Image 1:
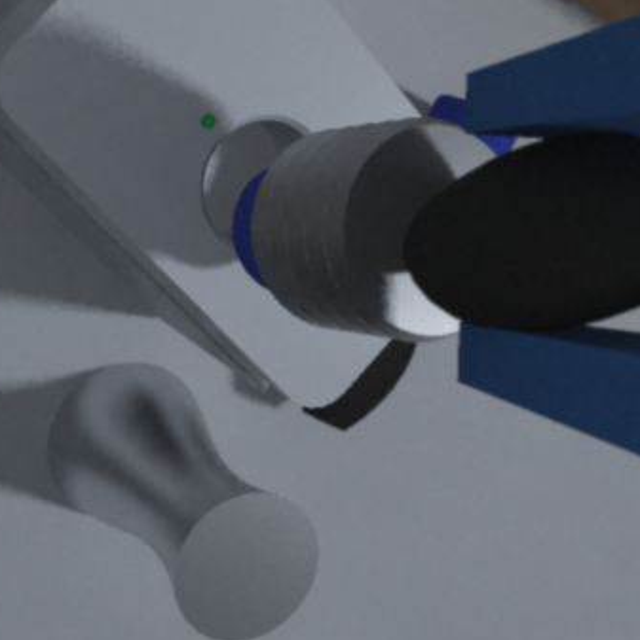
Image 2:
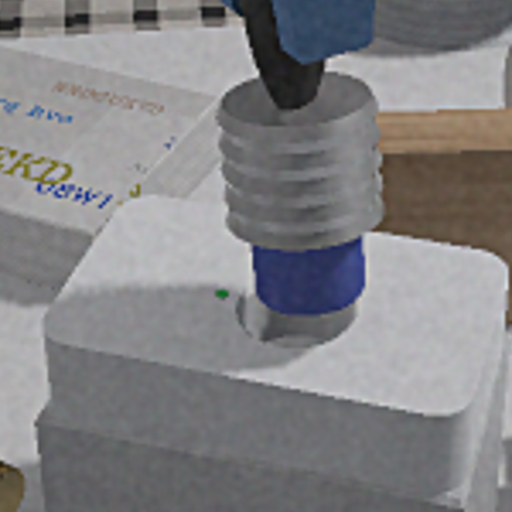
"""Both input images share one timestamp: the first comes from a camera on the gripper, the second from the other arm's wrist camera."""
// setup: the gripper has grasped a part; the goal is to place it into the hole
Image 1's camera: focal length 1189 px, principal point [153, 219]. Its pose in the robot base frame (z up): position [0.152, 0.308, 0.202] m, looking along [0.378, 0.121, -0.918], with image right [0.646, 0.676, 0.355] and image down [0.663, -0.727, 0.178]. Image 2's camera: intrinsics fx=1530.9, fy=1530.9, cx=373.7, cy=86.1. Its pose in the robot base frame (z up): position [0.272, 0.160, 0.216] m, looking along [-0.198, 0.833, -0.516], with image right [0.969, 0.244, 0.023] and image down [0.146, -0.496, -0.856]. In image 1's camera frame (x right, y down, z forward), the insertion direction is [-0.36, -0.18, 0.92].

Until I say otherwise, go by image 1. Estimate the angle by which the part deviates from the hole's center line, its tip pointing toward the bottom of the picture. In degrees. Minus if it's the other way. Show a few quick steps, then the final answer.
Tip at [288, 228]
50 mm back along its center line: [557, 230]
If it were straight, that would be at [545, 331]
The difference has a component of 99.2 px toward the top of the picture
At about 11.2 px/mm, that's 99.2 / 11.2 = 8.9 mm
Its rear end leans asin(8.9 / 50) = 10° that way, so its tip points toward the bottom of the picture
Final answer: 10
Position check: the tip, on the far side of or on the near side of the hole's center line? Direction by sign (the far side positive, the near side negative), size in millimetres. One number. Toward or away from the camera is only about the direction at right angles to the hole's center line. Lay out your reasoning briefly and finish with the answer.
Image 1: tip at [288, 228], hole at [266, 185]
Image 2: tip at [311, 289], hole at [296, 308]
Let g be the gap along the axis, d the offset away from image 1's camera, and s the offset downward in image 1
s ≈ 4.3 mm
In image 1 it looks 4.6 mm out along the axis: 0.47 g + 0.88 d - 0.03 s = 4.6
In image 2 it looks 2.8 mm out along the axis: 0.77 g + 0.08 d - 0.63 s = 2.8
Solving: g = 7.0 mm, d = 1.6 mm
Final answer: 1.6
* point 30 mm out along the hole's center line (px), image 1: [387, 227]
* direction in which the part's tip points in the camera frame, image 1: [-0.37, 0.00, 0.93]
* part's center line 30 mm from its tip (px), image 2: [297, 108]
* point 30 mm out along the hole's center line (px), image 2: [296, 148]
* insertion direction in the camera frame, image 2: [-0.02, 0.86, 0.52]
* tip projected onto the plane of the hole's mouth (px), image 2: [310, 324]
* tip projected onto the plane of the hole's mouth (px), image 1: [265, 219]
